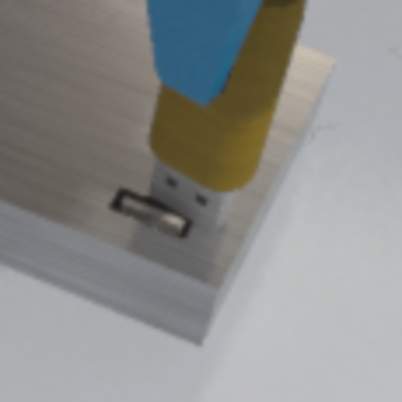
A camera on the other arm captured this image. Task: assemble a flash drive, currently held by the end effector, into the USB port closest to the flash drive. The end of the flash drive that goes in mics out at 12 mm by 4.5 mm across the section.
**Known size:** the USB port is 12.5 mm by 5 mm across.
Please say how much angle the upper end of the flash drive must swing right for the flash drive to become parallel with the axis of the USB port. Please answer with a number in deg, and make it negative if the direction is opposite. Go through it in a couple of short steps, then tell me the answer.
Tip at [188, 205]
20 mm back along its center line: [211, 119]
If it were straight, that would be at [213, 117]
The difference has a component of 1.0 px left
At about 7.1 px/mm, that's 1.0 / 7.1 = 0.1 mm
Its upper end leans asin(0.1 / 20) = 0° that way
=> 0
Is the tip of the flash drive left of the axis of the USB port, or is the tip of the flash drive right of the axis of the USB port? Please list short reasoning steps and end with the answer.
Tip at [188, 205], USB port at [151, 212]
Gap along the axis ≈ 0.2 mm
Pushed straight in, it lands at [188, 206]
Its miss has a component of 33.6 px right
Scale that way ≈ 6.7 px/mm
Offset = 33.6 / 6.7 = 5.0 mm
=> right
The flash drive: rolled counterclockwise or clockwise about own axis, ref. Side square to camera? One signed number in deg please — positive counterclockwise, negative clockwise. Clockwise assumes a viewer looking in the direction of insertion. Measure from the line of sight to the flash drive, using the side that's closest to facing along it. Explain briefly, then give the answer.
Across its tip, its midline runs from [155, 185] to [222, 225]
Square to the camera, that would run from [149, 195] to [227, 214]
So it's rolled about 22° clockwise
=> -22
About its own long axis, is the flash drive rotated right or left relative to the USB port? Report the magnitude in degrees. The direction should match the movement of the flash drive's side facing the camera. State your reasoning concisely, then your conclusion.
Across its tip, its midline runs from [155, 185] to [222, 225]
Matched to the USB port, that would run from [151, 190] to [225, 220]
So it's rolled about 12° left
=> left, 12°
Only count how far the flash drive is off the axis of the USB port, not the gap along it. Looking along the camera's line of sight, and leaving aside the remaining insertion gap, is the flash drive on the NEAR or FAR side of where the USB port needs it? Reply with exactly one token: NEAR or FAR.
FAR
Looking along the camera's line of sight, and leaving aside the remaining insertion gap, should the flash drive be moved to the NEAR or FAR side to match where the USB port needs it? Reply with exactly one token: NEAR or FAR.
NEAR
